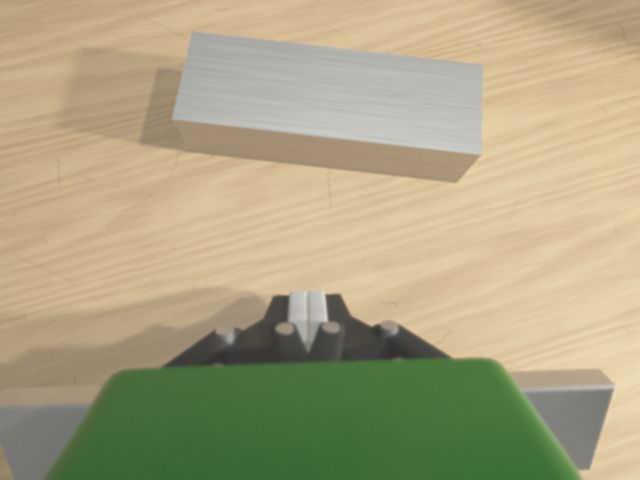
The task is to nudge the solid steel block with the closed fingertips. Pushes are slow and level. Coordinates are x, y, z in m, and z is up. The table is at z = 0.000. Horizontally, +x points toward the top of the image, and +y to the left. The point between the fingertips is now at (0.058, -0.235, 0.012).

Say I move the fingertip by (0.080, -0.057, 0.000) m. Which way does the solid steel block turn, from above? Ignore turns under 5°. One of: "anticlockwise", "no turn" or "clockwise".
anticlockwise

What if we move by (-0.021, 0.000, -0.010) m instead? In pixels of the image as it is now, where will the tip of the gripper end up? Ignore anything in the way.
(306, 381)

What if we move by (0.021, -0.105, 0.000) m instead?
(620, 250)

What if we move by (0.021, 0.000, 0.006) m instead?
(307, 242)

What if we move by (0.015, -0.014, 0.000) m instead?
(350, 266)
